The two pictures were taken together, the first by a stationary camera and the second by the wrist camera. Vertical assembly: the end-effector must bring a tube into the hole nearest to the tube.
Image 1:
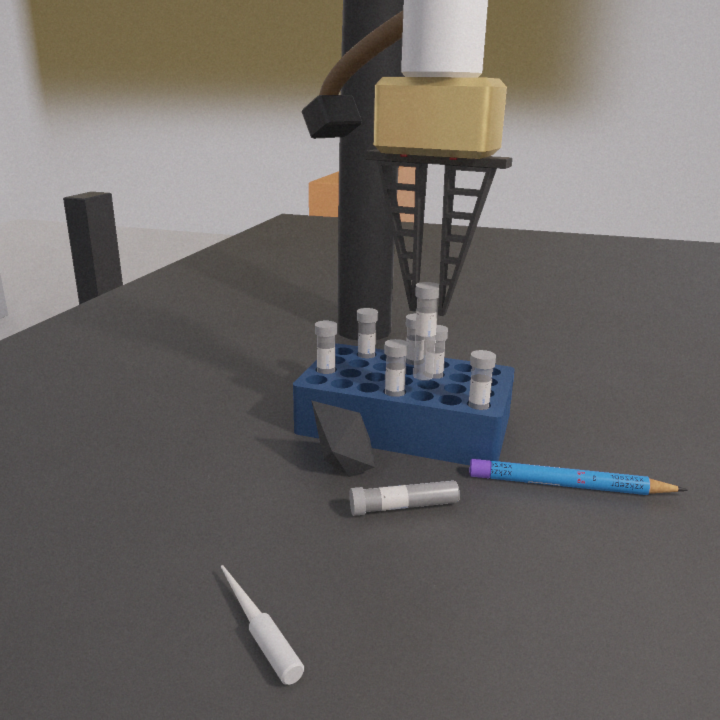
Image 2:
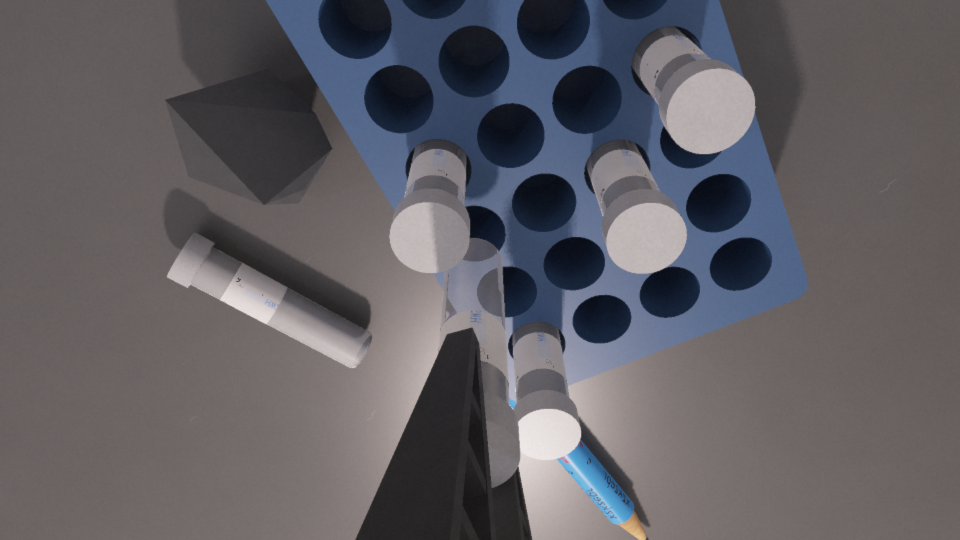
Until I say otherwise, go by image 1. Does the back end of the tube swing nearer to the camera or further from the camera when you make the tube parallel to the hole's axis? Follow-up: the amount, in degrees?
0.0 deg
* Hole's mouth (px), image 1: (422, 395)
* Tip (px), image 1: (423, 377)
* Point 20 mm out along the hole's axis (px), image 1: (423, 371)
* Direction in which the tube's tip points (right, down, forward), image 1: [-0.02, 0.93, 0.37]
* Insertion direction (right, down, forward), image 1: [-0.02, 0.93, 0.37]
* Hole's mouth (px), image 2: (474, 234)
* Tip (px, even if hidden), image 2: (473, 261)
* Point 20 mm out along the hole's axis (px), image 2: (473, 269)
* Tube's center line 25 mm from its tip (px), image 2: (473, 313)
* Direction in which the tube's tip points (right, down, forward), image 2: [0.00, -0.50, 0.87]
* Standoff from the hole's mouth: 15.7 mm
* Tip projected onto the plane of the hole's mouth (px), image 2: (474, 234)
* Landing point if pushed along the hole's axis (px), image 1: (422, 395)
